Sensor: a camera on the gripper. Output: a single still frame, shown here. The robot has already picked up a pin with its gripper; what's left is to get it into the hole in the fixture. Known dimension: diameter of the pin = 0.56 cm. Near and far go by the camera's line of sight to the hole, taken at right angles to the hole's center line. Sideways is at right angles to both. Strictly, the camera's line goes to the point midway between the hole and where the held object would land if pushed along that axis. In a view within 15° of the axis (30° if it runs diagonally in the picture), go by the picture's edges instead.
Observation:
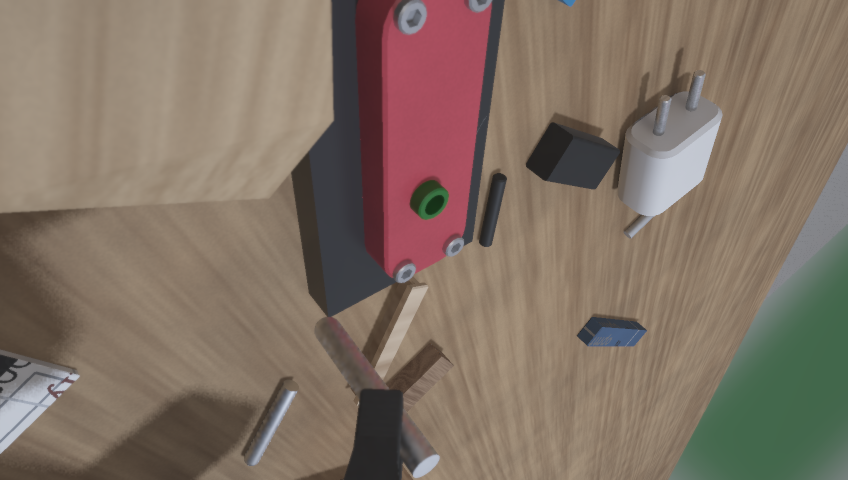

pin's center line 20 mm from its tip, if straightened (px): x=374, y=390
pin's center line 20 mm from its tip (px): x=371, y=389
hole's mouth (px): x=434, y=205
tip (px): x=321, y=321
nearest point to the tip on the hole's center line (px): x=472, y=239
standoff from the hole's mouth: 14.9 mm
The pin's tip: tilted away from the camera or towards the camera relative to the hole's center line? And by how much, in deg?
3.2° away
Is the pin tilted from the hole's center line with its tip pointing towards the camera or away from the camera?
away
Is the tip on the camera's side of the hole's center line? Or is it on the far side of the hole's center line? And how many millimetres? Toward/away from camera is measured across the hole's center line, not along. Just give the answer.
18.5 mm to the camera's side
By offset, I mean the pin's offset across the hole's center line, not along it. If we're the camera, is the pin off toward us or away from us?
toward us
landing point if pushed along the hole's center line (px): x=287, y=277
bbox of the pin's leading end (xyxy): [316, 316, 327, 326]
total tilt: 3.4°
